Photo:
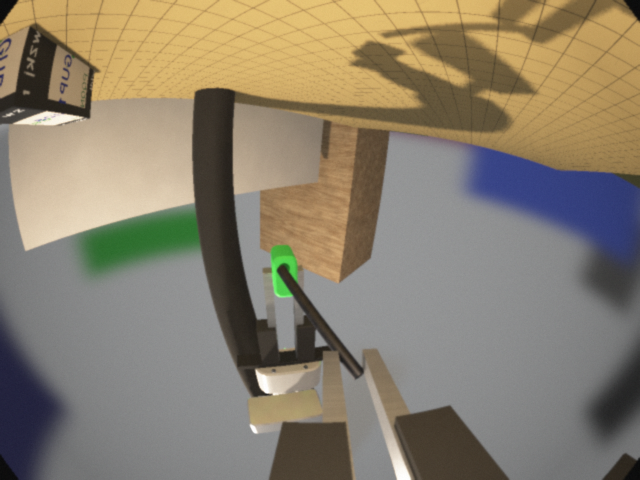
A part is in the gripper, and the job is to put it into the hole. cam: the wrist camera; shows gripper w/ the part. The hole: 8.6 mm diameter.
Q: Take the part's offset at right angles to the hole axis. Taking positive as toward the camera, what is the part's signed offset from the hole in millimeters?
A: +4 mm
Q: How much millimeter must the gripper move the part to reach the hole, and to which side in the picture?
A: 2 mm to the right
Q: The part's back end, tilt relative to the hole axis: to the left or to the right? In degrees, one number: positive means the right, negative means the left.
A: 15
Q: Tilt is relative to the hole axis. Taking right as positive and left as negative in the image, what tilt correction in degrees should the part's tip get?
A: 15°
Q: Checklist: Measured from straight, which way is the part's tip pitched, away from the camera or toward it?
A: The tip is pitched 28° toward the camera.
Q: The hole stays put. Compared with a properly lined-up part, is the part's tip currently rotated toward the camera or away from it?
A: The tip is rotated 28° toward the camera.
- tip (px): (281, 269)
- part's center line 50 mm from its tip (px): (322, 326)
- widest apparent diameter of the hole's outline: 12 px
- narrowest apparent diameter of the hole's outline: 11 px
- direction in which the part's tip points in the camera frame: [-0.54, -0.57, 0.61]
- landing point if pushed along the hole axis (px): (279, 263)
